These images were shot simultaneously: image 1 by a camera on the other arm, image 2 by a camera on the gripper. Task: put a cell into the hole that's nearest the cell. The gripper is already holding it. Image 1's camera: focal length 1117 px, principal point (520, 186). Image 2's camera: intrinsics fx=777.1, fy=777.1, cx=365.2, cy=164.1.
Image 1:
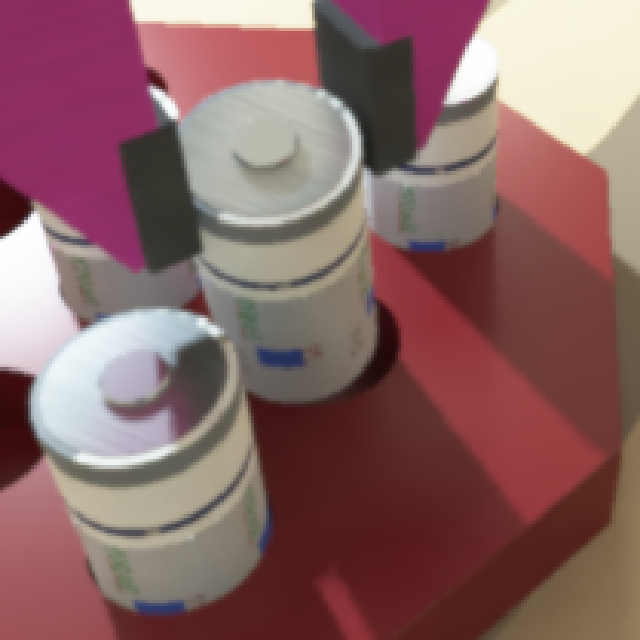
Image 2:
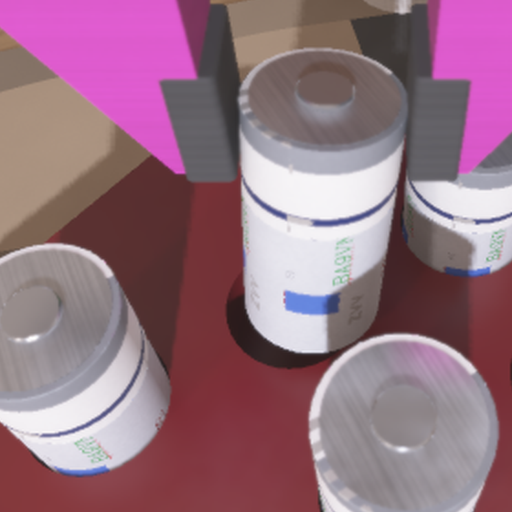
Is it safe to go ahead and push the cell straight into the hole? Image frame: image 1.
Not yet. Swing the cell's rear end 11° farther from the camera, pivoting on its tip. Move the cell 3.8 mm right and 1.0 mm farther from the camera. Then slide it straight in.
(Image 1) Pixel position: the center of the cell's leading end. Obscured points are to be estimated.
(300, 335)
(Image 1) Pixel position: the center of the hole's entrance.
(323, 342)
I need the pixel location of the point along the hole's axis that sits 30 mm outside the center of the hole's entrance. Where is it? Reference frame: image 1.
(307, 216)
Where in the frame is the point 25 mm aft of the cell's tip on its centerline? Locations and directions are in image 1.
(284, 252)
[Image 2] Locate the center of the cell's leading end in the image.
(312, 297)
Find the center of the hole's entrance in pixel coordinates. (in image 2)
(293, 304)
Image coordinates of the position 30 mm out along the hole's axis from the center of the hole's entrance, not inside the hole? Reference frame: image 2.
(280, 221)
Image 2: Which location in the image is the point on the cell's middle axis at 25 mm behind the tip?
(317, 208)
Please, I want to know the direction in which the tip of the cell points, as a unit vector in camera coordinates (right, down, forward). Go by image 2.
[-0.09, 0.73, 0.67]
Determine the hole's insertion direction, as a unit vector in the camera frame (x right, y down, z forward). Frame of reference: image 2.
[0.00, 0.61, 0.79]
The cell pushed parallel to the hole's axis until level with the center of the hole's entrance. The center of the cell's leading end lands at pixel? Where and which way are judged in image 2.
(313, 307)
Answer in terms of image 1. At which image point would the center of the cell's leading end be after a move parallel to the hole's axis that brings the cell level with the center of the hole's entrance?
(302, 350)
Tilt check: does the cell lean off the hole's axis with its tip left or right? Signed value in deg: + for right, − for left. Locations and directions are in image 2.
-7
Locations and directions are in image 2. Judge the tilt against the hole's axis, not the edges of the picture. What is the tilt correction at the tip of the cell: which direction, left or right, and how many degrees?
Right, 7°
